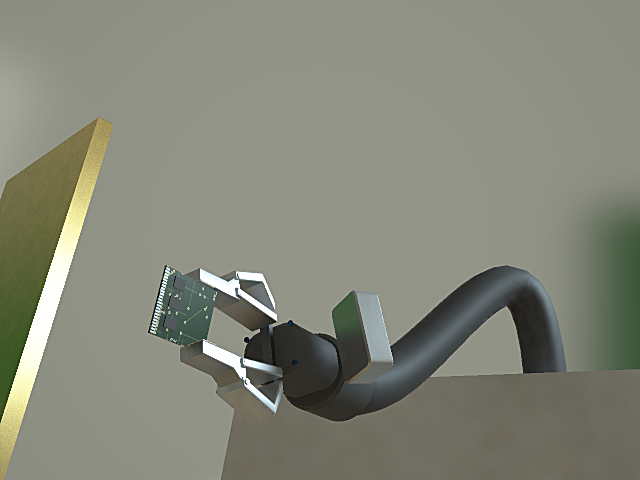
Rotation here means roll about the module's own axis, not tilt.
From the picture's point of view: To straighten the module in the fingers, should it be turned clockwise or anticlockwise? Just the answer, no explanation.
anticlockwise
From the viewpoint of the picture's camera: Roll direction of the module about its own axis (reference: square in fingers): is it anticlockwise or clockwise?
clockwise
